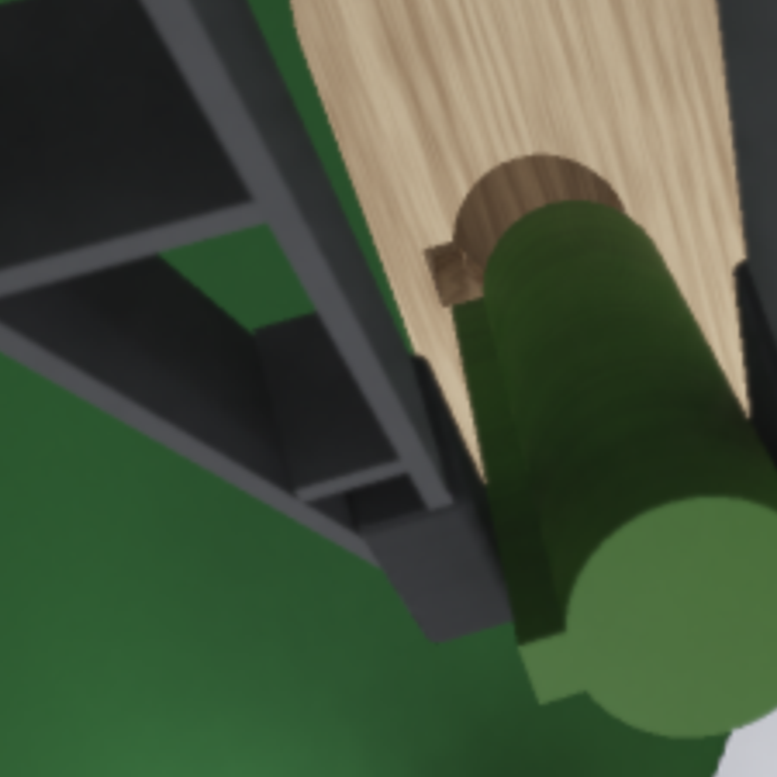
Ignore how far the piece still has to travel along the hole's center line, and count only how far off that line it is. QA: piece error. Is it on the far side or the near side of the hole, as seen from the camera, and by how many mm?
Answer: Near side, 4.6 mm
